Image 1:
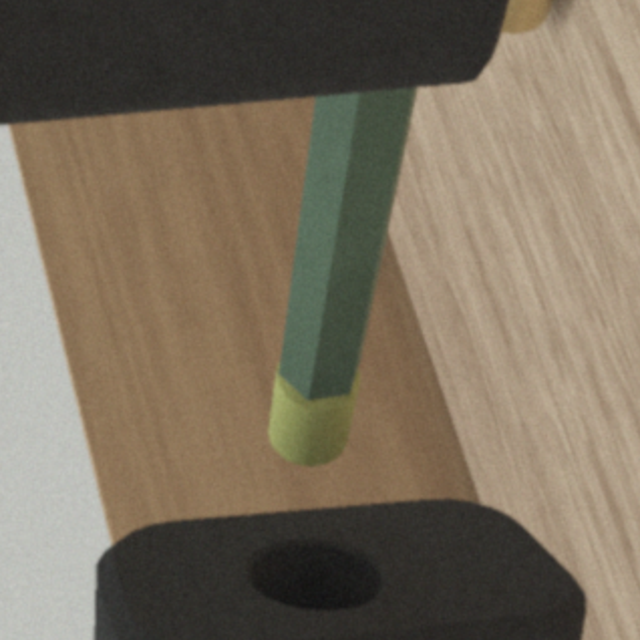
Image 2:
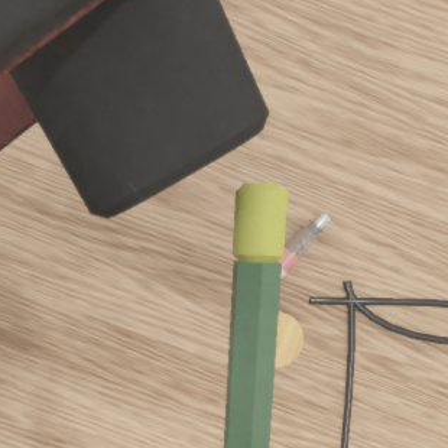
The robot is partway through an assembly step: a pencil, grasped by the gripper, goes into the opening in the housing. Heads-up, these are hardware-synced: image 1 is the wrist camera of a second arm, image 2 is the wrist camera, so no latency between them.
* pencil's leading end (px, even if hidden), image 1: (307, 439)
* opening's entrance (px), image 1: (316, 572)
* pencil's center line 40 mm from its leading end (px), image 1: (364, 109)
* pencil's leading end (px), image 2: (262, 184)
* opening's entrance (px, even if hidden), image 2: (169, 175)
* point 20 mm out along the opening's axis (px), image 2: (235, 301)
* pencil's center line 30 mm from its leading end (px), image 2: (249, 392)
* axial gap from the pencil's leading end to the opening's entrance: 7.5 mm
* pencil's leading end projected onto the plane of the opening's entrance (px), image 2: (238, 134)
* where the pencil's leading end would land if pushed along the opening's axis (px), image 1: (301, 512)
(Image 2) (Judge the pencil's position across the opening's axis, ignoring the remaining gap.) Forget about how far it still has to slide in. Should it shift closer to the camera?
Yes
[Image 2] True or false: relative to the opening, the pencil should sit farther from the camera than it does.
False
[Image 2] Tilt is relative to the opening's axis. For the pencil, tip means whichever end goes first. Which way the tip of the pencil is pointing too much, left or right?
It points too much to the right.
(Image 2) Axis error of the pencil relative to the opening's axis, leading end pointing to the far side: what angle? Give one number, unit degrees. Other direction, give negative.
13
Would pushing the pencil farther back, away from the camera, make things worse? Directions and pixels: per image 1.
Yes
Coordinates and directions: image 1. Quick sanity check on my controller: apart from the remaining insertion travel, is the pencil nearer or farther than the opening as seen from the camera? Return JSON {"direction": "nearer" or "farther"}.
{"direction": "farther"}
